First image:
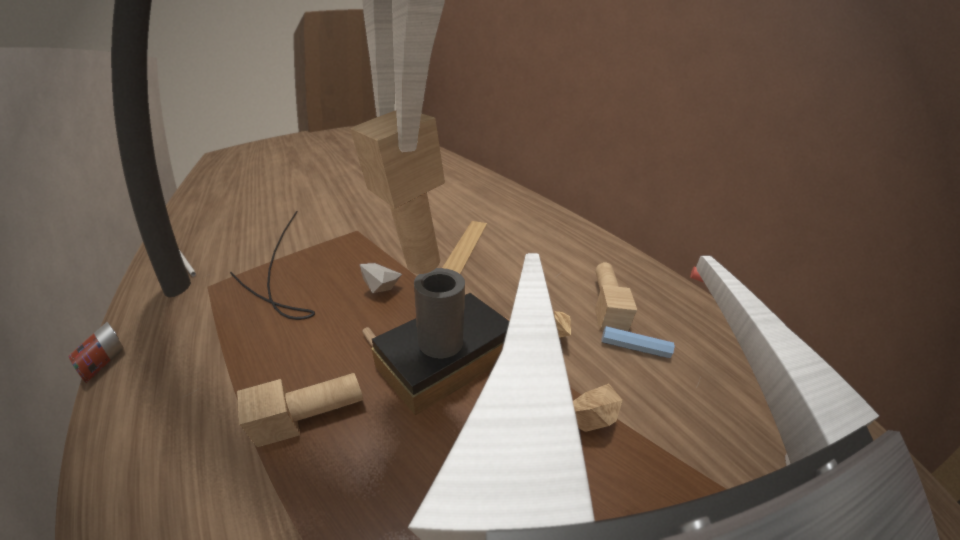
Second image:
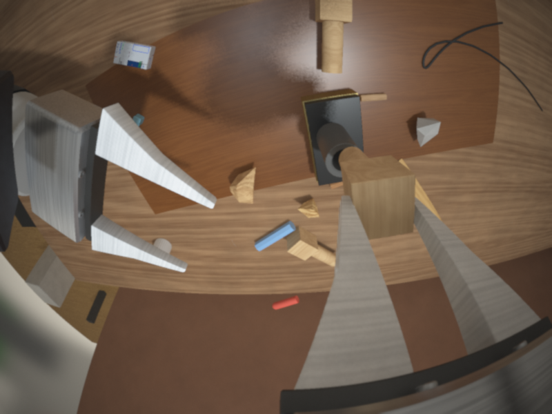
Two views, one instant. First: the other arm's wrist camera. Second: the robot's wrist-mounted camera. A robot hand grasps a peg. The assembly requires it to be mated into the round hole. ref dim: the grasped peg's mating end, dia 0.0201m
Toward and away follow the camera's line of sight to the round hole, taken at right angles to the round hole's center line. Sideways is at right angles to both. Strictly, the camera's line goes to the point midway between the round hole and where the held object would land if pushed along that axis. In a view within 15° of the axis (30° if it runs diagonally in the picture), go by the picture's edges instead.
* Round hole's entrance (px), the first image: [439, 281]
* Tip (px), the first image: [423, 261]
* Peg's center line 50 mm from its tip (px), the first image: [405, 188]
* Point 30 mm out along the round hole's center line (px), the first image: [439, 238]
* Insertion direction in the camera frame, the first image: [-0.06, 0.84, 0.54]
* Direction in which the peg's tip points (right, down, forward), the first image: [0.08, 0.71, 0.70]
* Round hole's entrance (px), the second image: [344, 161]
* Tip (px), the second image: [351, 159]
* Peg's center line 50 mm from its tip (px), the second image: [367, 182]
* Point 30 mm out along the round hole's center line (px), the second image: [353, 180]
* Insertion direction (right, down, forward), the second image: [0.00, -0.61, 0.79]
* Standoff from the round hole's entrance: 16.4 mm
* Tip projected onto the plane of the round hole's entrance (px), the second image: [346, 150]
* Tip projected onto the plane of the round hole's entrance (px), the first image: [424, 284]

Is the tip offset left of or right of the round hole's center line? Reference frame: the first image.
Left

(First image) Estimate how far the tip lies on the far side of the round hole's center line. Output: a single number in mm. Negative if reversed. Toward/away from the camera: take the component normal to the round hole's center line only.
-3.0

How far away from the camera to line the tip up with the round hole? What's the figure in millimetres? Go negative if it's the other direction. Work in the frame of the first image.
+3.0

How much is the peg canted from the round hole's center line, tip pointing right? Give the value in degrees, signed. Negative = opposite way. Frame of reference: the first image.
+9

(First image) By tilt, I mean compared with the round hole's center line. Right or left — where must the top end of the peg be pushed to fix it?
It must be pushed to the right.

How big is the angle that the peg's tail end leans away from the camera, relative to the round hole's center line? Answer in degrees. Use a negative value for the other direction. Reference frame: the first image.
-10

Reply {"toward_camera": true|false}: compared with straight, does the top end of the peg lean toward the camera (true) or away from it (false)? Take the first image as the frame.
{"toward_camera": true}
